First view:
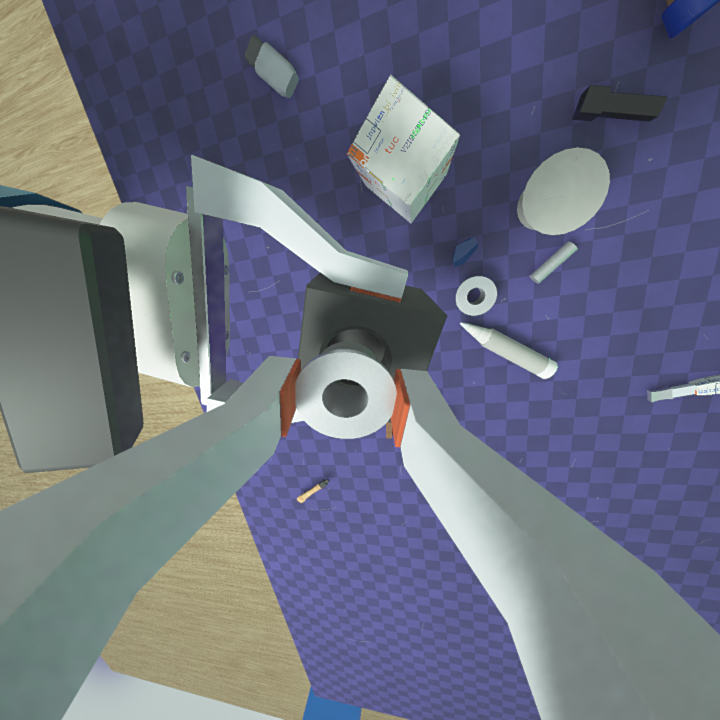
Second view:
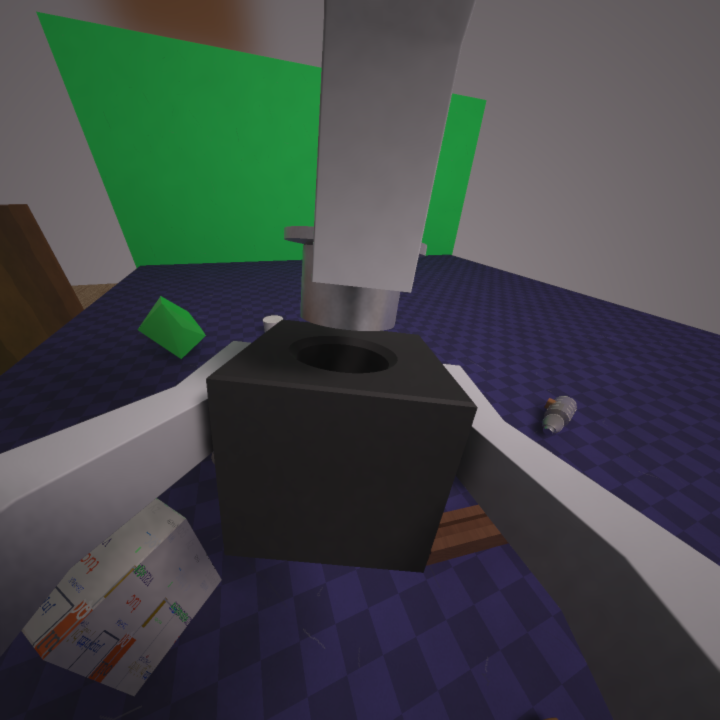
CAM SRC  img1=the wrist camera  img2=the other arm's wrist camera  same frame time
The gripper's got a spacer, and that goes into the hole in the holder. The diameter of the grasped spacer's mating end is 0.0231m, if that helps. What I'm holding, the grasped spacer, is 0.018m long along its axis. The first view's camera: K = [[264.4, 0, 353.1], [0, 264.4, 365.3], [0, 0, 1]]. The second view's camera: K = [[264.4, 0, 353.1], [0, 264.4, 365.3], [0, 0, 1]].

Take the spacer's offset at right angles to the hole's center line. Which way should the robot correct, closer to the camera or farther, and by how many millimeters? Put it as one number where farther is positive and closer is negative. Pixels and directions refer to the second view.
+2.4 mm
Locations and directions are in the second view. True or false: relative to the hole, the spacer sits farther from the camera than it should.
False
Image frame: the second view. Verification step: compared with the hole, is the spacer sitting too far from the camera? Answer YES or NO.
NO
